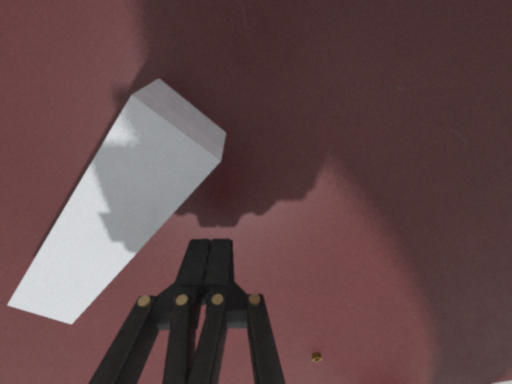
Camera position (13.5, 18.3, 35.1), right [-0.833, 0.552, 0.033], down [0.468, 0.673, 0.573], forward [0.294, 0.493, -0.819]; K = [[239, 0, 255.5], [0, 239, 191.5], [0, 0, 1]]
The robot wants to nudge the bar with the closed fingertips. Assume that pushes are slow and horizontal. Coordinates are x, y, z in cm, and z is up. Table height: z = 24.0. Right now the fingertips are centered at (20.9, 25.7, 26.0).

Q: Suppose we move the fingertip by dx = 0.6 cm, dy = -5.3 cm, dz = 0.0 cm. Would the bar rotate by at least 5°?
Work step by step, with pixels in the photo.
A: The push goes from (212, 249) to (125, 189).
In the photo, it goes mostly left.
The center of mass is at (105, 227). Projected to the push's height, it's at (101, 234).
The push's line passes above the center of mass.
Pushing left, above the center of mass, turns it counterclockwise.
Answer: Yes
